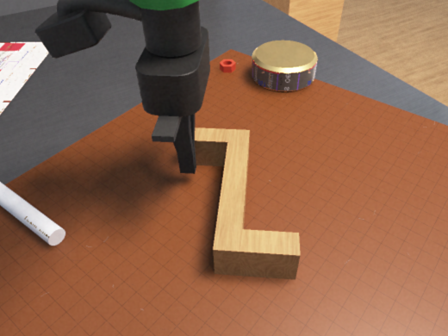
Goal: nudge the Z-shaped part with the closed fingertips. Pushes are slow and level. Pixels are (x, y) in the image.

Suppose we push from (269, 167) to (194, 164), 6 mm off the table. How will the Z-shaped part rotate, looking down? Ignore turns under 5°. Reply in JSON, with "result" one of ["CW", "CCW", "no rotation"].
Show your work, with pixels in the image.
In the image, it goes mostly left.
The center of mass is at (234, 193). Projected to the push's height, it's at (234, 201).
The push's line passes above the center of mass.
Pushing left, above the center of mass, turns it counterclockwise.
Answer: {"result": "CCW"}
